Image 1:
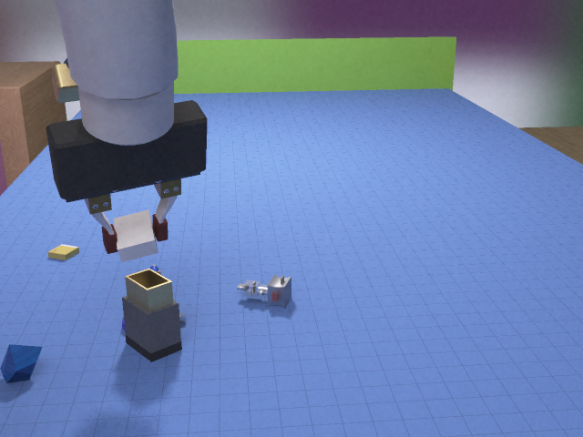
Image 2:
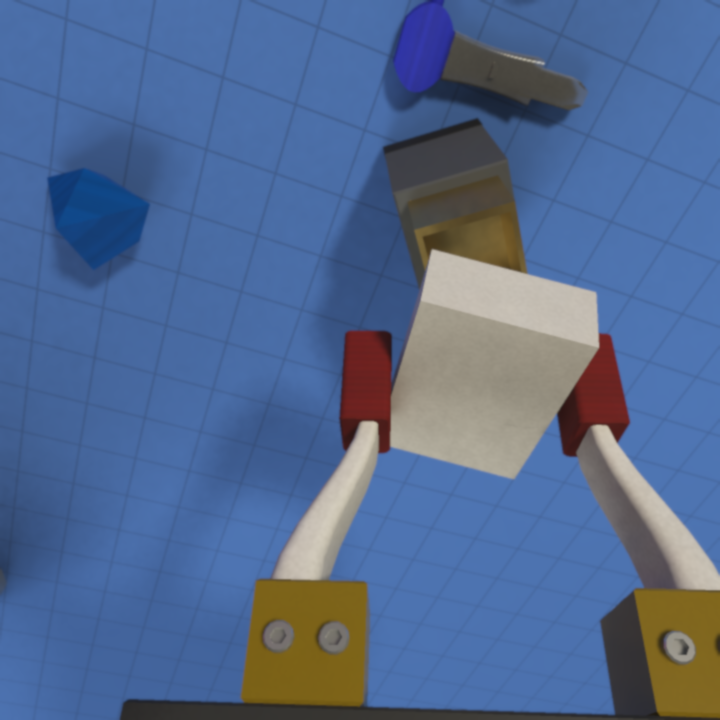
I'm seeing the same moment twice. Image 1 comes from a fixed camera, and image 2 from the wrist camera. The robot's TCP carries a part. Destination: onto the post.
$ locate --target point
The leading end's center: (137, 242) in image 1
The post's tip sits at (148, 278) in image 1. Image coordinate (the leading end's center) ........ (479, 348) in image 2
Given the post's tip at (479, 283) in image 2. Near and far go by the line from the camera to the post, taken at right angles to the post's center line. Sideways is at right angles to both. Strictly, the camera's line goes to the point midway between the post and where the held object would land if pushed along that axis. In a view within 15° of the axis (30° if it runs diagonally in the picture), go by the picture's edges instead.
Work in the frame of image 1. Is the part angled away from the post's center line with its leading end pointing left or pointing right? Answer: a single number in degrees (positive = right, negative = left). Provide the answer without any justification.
+10
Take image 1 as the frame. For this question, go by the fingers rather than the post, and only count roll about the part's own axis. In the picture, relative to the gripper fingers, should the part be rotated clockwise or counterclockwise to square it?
It should be rotated counterclockwise.
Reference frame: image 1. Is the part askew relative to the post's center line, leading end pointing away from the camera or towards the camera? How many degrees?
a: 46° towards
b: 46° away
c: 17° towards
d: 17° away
d
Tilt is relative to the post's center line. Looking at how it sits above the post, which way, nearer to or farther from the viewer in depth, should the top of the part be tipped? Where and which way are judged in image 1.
Away from the viewer
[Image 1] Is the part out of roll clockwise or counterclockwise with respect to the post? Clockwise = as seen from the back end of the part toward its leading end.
Clockwise
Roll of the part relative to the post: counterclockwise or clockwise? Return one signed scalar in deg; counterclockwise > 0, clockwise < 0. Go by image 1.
-27
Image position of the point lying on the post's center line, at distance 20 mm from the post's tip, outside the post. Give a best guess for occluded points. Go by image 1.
(146, 257)
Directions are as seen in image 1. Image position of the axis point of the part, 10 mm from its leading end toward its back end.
(134, 233)
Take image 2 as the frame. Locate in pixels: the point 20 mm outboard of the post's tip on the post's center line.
(494, 321)
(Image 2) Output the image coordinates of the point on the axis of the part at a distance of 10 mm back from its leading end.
(475, 384)
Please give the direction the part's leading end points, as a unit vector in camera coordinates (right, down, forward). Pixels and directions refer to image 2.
[0.19, -0.72, 0.66]
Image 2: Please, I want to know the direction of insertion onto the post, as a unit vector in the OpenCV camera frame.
[-0.04, -0.54, 0.84]
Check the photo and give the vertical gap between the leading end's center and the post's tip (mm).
34.9 mm
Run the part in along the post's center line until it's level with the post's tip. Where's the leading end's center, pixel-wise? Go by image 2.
(455, 275)
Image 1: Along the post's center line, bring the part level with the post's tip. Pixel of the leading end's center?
(140, 279)
